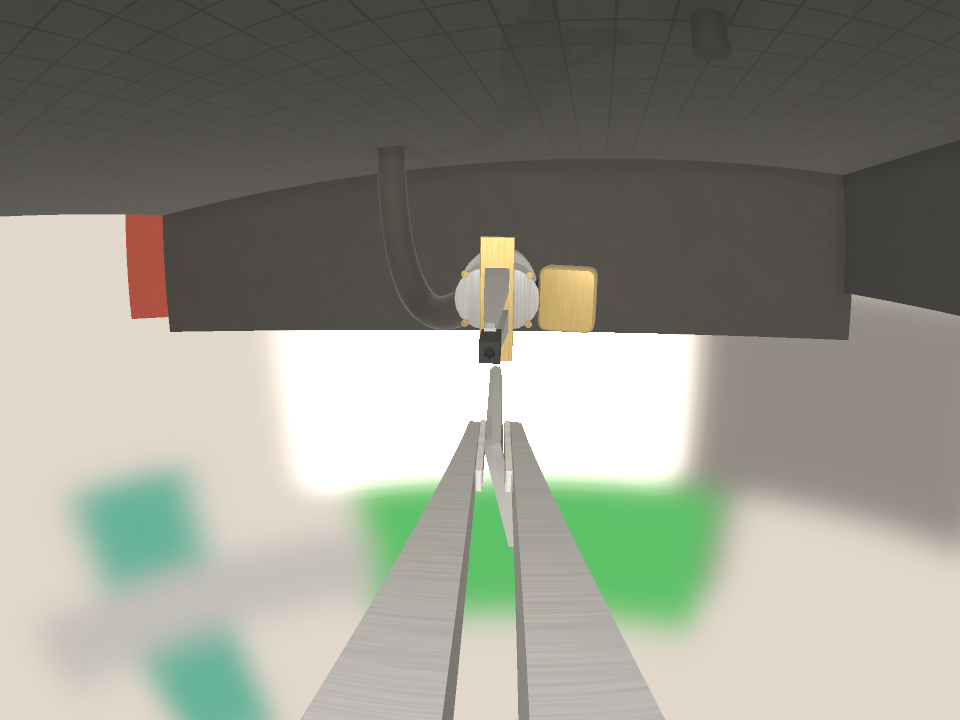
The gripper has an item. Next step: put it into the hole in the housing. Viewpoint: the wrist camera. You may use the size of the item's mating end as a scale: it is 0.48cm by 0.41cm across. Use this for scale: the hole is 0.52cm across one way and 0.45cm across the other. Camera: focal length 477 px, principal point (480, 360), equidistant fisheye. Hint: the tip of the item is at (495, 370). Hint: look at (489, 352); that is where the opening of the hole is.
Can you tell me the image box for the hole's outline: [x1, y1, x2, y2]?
[483, 346, 495, 358]

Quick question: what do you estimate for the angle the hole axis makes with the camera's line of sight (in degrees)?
15.4

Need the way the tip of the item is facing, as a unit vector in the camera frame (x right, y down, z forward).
[0.04, -0.22, 0.97]

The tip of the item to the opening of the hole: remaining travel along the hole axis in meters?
0.002 m

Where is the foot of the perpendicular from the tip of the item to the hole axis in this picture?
(489, 354)

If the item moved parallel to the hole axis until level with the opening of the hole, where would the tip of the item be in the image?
(496, 369)

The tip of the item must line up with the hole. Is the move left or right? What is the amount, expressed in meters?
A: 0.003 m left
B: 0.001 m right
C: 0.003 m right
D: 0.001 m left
A

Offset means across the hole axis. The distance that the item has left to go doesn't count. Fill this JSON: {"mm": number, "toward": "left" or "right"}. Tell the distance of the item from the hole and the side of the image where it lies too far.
{"mm": 3, "toward": "right"}

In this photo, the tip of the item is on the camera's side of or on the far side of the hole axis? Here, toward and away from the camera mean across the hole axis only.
Far side

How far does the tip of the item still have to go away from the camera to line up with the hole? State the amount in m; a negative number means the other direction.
-0.007

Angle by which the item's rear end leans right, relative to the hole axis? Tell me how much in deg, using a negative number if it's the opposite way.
+0.8

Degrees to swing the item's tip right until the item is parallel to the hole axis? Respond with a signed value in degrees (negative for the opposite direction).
+0.8

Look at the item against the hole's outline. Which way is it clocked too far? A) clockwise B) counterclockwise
B
